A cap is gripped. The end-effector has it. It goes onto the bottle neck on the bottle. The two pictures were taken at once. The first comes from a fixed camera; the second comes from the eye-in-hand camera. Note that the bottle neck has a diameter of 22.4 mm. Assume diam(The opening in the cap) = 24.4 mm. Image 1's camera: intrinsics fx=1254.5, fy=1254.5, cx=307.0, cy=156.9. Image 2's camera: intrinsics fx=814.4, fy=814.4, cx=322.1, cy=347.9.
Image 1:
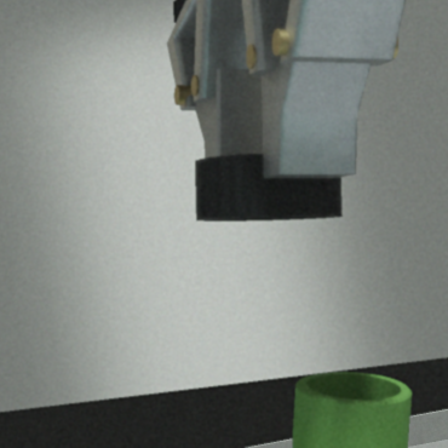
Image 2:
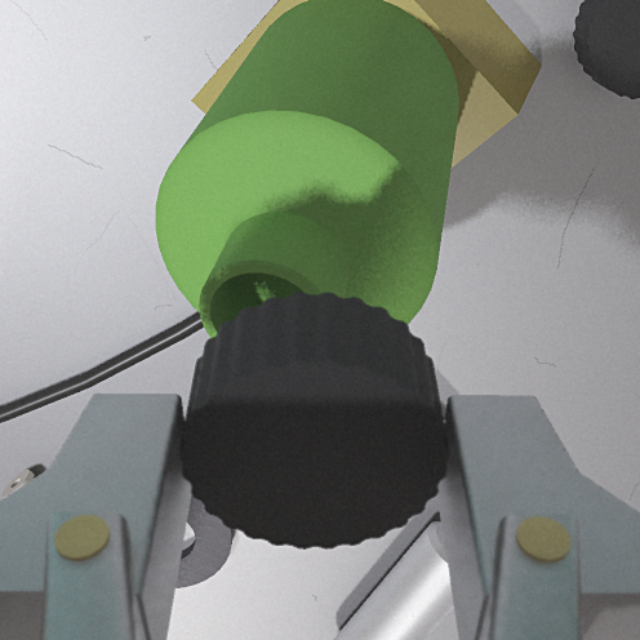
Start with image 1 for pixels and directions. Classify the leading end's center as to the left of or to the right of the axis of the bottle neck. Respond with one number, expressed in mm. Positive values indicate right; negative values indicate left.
-19

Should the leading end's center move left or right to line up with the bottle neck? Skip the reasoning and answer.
Right

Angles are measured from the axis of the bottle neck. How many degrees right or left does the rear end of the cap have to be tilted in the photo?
5.3° right.

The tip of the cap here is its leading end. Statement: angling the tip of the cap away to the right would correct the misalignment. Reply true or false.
false

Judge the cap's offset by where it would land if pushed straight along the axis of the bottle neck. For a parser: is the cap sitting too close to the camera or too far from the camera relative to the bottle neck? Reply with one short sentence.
It is too far from the camera.

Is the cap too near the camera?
No

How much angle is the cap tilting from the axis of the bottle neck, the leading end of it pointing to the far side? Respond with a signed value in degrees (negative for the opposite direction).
-9.4

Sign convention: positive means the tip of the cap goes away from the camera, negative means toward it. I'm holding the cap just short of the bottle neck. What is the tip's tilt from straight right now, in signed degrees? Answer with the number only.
-9.4
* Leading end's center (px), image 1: (269, 218)
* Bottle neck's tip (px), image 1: (353, 386)
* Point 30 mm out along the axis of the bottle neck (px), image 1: (363, 233)
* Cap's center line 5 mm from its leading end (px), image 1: (268, 193)
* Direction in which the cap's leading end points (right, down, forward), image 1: [0.03, 1.00, -0.08]
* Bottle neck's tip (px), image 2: (265, 320)
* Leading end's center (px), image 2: (314, 392)
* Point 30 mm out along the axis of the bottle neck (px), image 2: (211, 455)
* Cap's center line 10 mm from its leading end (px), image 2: (314, 452)
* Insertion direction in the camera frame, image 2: [0.18, -0.63, 0.76]
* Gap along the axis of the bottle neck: 31 mm
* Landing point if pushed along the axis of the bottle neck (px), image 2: (354, 253)
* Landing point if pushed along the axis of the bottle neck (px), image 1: (260, 369)

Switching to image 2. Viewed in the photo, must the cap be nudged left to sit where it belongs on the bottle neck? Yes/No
Yes

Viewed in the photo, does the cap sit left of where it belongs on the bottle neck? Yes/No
No

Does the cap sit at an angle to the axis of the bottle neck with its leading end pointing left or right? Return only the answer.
Left

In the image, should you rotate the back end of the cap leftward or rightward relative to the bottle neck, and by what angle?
Leftward, 9.8°
